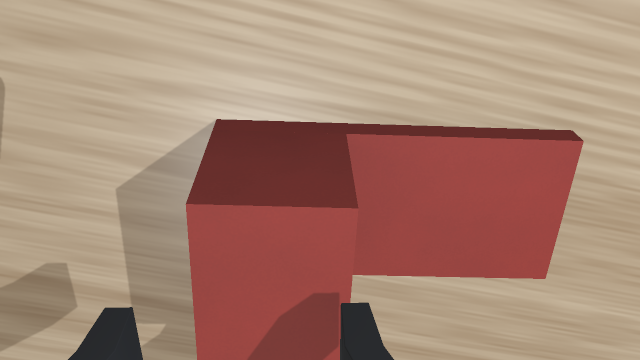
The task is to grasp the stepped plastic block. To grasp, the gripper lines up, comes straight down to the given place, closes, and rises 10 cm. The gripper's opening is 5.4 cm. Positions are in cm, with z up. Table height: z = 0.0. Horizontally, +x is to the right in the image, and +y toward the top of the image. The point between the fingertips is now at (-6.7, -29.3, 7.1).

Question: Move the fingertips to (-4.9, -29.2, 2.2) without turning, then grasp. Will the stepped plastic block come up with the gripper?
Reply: No

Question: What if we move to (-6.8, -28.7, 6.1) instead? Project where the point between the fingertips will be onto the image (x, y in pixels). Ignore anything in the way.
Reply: (238, 293)

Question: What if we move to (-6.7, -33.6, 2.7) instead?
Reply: (259, 340)

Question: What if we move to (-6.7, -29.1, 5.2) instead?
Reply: (245, 284)

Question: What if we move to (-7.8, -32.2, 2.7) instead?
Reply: (226, 311)

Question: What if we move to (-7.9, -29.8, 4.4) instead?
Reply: (211, 287)

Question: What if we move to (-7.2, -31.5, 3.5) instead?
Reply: (238, 312)
